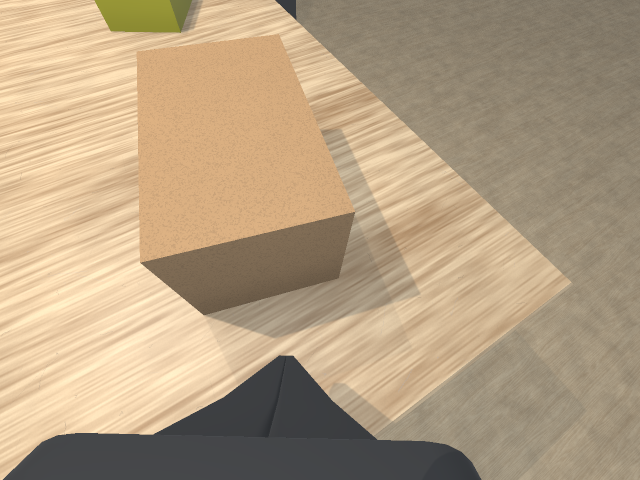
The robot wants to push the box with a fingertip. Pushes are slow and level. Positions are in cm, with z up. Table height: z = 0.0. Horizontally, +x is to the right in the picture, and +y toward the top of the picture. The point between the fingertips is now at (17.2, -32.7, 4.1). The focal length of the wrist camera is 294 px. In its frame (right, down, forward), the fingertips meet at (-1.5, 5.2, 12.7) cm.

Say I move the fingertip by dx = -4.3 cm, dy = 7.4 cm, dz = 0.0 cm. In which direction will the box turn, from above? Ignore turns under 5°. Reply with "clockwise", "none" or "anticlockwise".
clockwise
